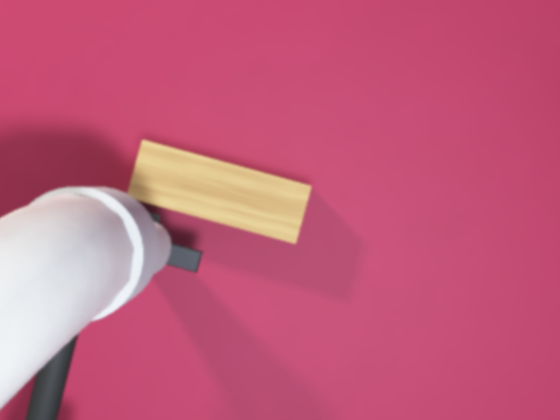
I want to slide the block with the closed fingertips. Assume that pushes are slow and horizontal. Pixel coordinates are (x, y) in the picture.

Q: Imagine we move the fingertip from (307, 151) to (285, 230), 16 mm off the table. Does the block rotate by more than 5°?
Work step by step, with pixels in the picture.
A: In the picture, it goes mostly down.
The center of mass is at (220, 191).
The push's line passes right of the center of mass.
Pushing down, right of the center of mass, turns it clockwise.
Answer: Yes.
